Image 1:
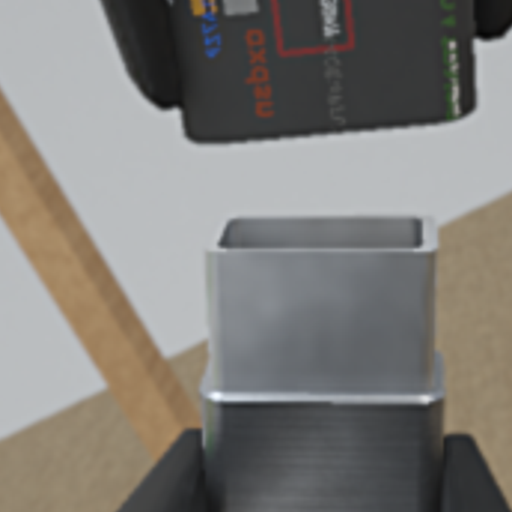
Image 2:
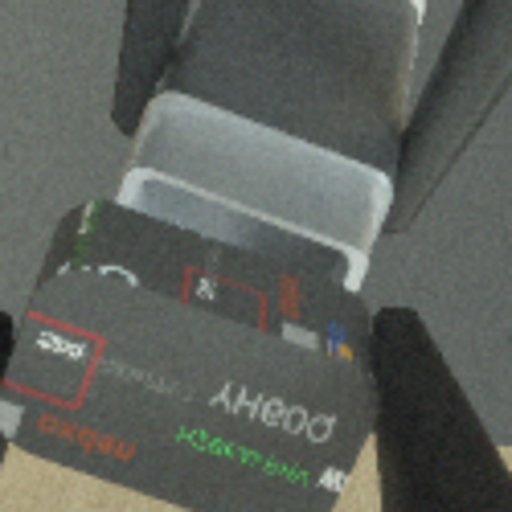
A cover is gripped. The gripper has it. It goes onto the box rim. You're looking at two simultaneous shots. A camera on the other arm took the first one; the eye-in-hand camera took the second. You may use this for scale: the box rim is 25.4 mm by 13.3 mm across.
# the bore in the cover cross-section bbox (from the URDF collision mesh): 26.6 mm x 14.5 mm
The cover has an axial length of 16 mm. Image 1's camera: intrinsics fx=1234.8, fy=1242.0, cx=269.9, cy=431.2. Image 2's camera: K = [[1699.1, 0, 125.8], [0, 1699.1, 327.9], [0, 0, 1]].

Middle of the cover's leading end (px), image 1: [331, 107]
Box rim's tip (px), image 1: [322, 232]
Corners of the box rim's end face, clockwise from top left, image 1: [217, 215], [435, 214], [438, 252], [200, 251]
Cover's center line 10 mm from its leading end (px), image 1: [321, 11]
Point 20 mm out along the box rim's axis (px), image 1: [319, 46]
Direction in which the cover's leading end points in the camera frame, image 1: [0.13, 0.84, 0.52]
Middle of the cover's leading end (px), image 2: [194, 328]
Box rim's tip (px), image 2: [229, 264]
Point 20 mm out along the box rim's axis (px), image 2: [196, 362]
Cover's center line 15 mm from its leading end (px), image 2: [185, 403]
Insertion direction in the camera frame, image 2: [0.20, -0.48, 0.86]
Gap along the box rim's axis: 13.6 mm
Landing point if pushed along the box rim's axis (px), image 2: [216, 263]
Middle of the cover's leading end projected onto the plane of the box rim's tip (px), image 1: [332, 231]

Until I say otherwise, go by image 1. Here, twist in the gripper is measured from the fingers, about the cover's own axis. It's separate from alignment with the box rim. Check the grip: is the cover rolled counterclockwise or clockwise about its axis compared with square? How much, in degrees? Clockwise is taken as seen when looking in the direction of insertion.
Clockwise, 22 deg

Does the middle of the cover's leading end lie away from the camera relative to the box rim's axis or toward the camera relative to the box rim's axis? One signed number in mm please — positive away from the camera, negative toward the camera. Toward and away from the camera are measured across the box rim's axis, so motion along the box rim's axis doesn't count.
+0.4

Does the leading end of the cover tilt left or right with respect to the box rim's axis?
Right

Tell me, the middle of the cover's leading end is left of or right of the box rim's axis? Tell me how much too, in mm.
Right, 1.2 mm

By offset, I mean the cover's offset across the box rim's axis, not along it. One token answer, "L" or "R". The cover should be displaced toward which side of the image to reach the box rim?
L

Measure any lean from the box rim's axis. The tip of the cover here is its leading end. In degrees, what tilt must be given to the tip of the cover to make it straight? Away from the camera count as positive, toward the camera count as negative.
-5°

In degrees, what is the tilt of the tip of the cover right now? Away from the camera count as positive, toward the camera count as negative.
+5°
